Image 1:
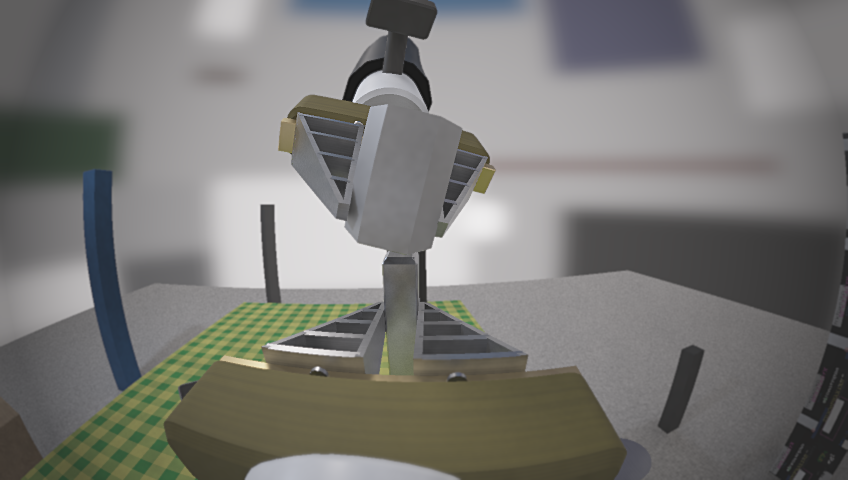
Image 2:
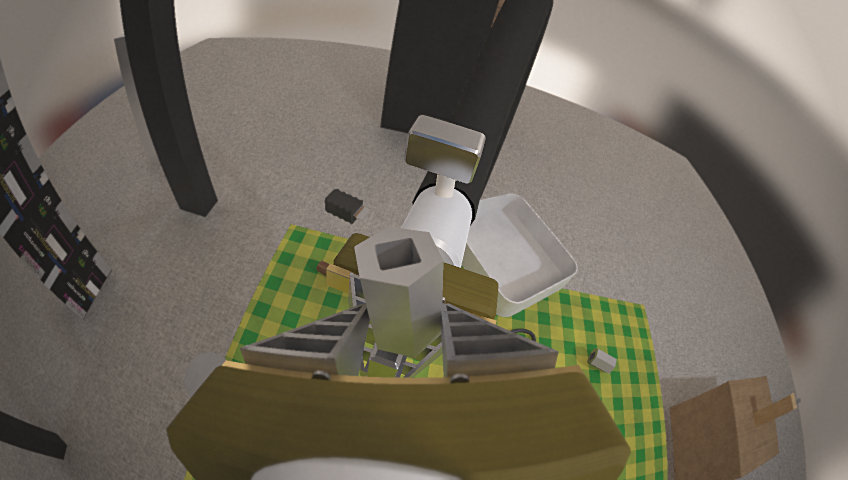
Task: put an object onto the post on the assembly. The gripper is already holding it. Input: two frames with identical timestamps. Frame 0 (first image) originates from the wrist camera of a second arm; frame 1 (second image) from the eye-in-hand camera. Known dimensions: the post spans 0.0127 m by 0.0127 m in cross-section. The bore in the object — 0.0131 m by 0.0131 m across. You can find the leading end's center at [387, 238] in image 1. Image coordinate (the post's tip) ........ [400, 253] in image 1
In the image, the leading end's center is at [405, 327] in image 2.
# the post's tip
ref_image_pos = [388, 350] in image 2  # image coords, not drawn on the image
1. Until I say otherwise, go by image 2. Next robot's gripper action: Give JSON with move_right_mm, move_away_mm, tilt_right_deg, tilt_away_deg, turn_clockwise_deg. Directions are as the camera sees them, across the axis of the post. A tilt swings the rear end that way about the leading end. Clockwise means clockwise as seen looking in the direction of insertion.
{"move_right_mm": -4.0, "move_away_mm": -8.3, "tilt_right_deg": 14, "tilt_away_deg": 0, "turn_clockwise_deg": 30}
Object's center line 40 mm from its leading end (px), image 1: [415, 118]
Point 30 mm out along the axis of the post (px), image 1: [399, 170]
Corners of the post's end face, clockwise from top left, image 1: [388, 249], [415, 249], [414, 258], [384, 257]
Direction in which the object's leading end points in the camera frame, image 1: [-0.24, 0.94, 0.22]
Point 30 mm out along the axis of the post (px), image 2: [399, 309]
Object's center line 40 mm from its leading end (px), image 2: [397, 255]
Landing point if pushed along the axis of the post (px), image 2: [402, 337]
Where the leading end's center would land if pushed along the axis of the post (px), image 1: [388, 260]
